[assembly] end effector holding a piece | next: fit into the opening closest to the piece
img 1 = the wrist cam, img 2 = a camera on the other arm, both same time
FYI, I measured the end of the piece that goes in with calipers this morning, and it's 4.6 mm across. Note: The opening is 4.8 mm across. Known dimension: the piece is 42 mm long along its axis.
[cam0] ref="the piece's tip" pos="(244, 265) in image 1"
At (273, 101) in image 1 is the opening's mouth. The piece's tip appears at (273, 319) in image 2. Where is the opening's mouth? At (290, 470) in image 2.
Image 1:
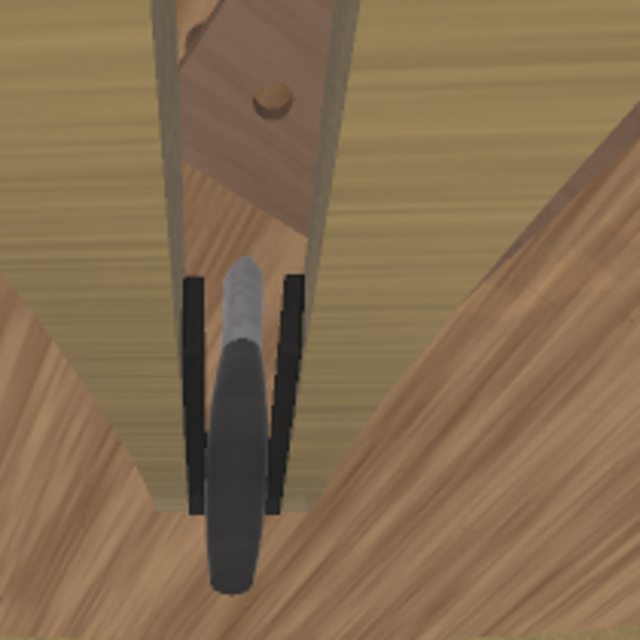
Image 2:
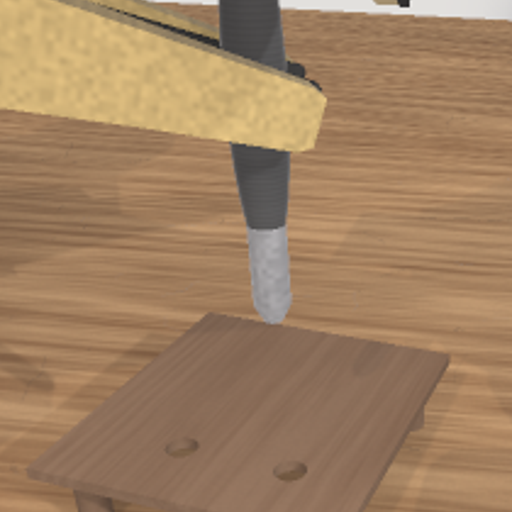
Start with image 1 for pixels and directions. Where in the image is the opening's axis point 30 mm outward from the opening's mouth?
(266, 301)
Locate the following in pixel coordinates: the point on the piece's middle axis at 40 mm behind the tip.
(232, 563)
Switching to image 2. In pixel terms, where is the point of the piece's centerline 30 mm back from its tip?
(254, 68)
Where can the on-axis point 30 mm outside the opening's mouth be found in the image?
(276, 279)
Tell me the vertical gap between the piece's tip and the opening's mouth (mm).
25.9 mm
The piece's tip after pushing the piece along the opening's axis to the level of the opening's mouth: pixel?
(286, 483)
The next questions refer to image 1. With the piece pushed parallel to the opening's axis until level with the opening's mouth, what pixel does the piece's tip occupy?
(251, 93)
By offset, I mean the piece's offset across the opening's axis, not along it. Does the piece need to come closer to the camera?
No.
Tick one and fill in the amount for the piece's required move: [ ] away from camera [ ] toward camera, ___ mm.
Away from camera, 1.0 mm
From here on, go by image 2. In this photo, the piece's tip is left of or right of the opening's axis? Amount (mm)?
Left, 0.7 mm
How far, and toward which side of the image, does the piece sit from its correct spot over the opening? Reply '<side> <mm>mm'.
left 0.7mm
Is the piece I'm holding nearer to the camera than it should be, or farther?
It's nearer than it should be.
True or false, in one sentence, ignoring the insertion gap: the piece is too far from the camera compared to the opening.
False, it is not too far from the camera.
